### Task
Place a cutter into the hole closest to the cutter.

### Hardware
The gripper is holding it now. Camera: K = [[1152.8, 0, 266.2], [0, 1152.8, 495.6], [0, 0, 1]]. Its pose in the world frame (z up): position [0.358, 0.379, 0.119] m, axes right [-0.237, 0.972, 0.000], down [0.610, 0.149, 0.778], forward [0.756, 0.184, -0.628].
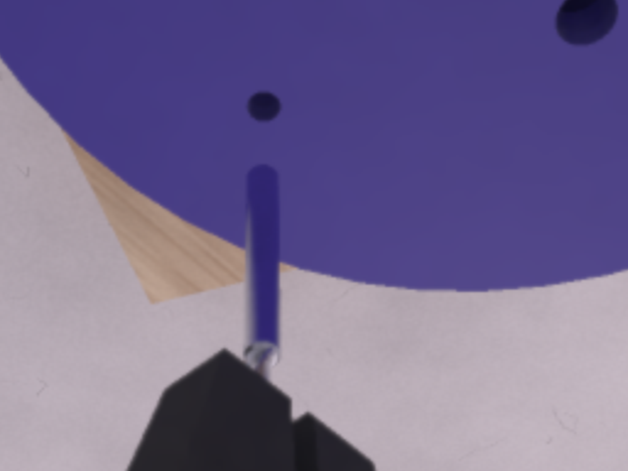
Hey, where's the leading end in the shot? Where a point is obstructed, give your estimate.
x=262, y=176

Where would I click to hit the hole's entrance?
x=263, y=106

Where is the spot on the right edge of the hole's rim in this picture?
x=280, y=106

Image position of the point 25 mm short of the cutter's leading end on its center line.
x=262, y=336

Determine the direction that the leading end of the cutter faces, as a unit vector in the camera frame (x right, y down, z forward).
[0.00, -0.78, 0.63]

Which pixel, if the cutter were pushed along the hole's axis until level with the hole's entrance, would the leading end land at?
x=262, y=107

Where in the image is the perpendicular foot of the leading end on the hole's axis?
x=263, y=175

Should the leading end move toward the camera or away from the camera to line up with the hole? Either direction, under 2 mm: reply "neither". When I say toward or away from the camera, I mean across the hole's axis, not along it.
neither

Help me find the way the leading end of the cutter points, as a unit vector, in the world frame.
[0.00, 0.00, -1.00]

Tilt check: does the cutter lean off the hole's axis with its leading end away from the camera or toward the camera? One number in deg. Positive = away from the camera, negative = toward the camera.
0

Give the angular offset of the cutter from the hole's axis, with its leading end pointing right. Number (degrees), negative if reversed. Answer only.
0

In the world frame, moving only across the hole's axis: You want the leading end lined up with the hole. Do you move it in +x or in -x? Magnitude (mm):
-x, 0.1 mm

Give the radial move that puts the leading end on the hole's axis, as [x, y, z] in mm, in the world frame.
[-0.1, 0.1, 0.0]
